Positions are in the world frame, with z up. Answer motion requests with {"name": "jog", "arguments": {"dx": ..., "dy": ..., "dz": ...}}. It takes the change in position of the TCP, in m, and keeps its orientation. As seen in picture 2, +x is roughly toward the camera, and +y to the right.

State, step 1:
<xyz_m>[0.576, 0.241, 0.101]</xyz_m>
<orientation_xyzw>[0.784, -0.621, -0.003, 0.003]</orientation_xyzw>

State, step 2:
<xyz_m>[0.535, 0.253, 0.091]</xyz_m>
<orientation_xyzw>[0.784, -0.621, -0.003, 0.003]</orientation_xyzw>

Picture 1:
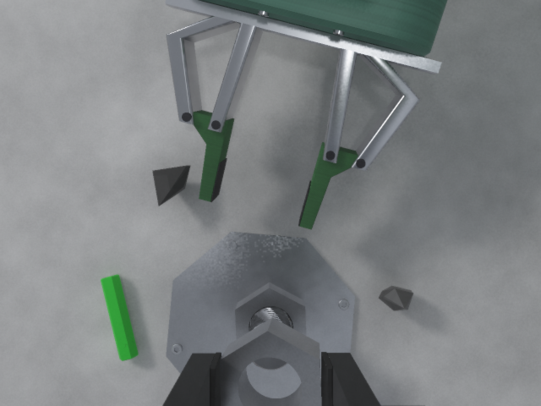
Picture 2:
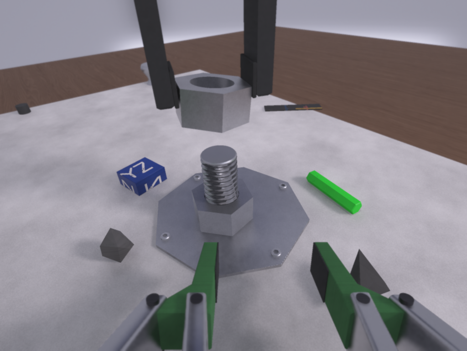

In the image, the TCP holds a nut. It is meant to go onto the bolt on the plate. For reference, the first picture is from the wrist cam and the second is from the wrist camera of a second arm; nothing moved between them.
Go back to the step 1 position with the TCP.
{"name": "jog", "arguments": {"dx": 0.041, "dy": -0.012, "dz": 0.010}}
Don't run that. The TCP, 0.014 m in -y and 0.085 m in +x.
{"name": "jog", "arguments": {"dx": 0.085, "dy": -0.014, "dz": 0.000}}
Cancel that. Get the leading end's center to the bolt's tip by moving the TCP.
{"name": "jog", "arguments": {"dx": 0.003, "dy": 0.002, "dz": -0.023}}
